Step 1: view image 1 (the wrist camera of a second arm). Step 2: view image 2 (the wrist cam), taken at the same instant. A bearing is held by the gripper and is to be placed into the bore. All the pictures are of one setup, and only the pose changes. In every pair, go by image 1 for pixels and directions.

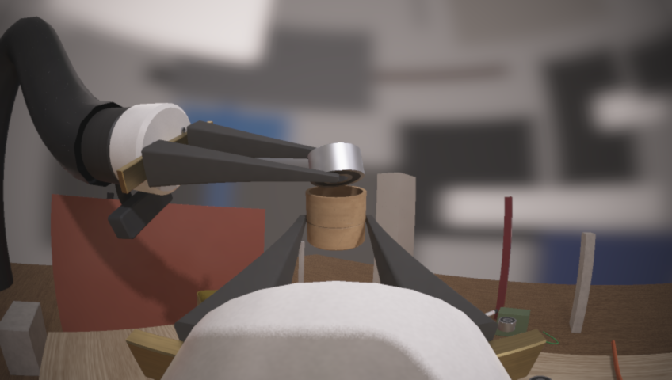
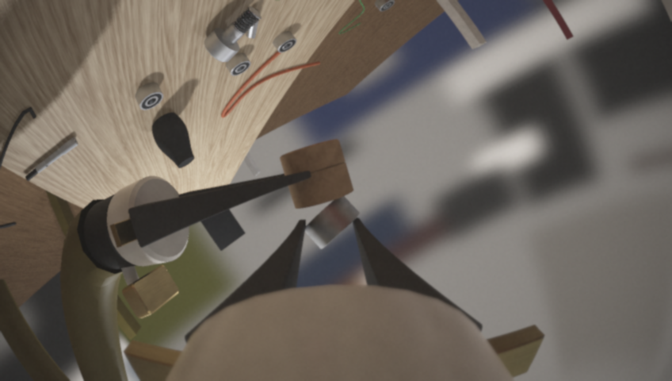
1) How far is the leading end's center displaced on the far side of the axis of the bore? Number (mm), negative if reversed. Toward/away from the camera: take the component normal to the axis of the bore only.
-3
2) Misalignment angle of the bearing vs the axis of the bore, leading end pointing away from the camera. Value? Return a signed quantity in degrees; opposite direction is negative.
-28
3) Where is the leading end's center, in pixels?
(337, 179)
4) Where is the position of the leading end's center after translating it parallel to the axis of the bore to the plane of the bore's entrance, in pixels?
(337, 192)
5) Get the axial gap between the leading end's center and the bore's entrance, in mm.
8

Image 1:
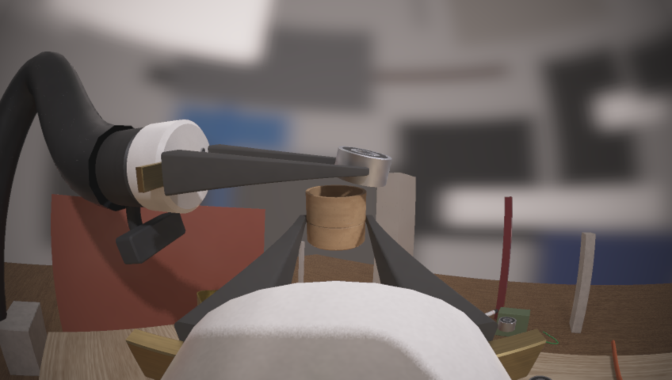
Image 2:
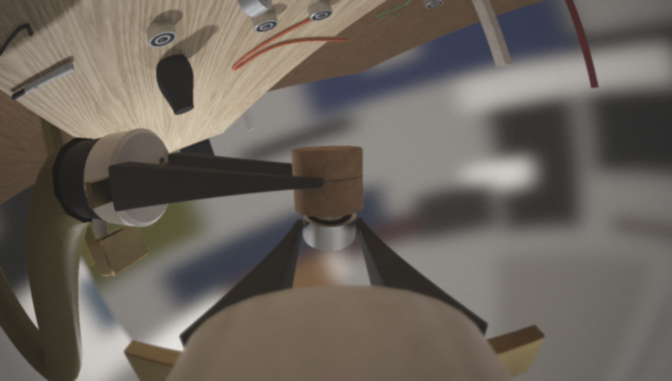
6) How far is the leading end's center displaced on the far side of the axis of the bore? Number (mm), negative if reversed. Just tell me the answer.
-1
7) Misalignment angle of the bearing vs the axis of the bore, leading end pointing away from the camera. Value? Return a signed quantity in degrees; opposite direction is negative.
3
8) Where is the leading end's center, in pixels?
(359, 178)
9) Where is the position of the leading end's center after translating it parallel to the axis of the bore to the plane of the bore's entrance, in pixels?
(359, 191)
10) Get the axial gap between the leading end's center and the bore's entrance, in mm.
8

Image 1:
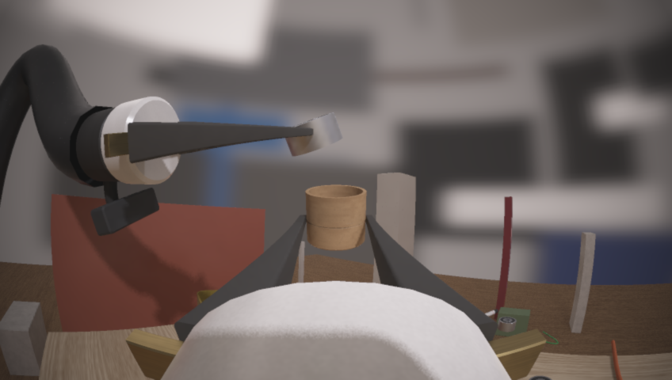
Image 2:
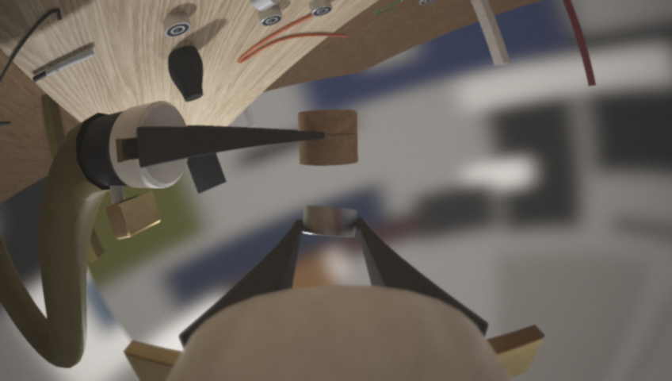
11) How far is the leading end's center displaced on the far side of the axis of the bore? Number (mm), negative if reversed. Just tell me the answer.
2
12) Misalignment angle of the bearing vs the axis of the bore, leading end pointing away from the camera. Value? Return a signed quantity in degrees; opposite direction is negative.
4
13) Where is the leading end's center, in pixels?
(317, 146)
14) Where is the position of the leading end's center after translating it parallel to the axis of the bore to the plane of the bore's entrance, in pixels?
(317, 190)
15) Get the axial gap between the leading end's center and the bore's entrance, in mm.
27

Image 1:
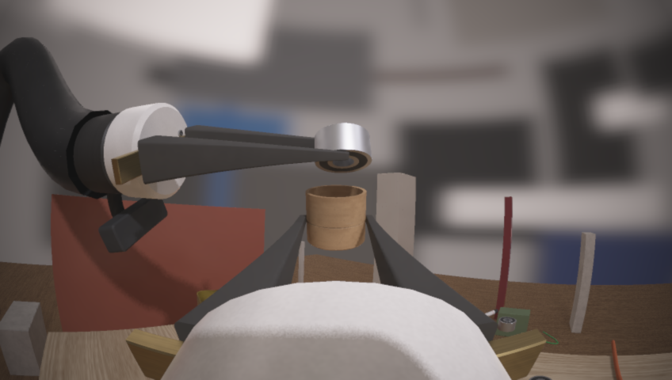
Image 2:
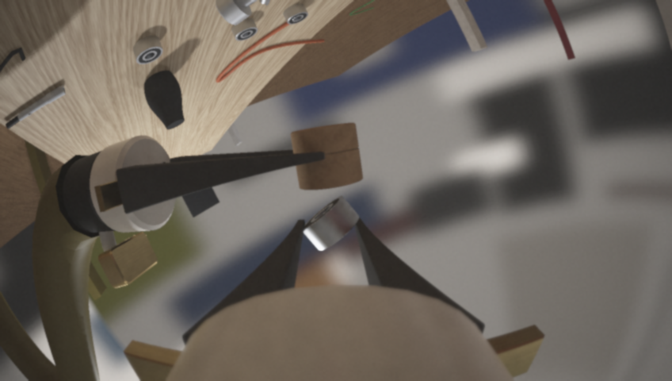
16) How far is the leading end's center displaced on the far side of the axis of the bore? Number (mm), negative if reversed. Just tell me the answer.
-9
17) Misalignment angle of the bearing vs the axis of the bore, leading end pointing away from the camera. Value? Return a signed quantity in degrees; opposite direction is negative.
-31
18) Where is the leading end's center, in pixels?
(343, 162)
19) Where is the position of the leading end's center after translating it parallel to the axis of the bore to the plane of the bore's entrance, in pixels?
(343, 194)
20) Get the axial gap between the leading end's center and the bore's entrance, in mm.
19
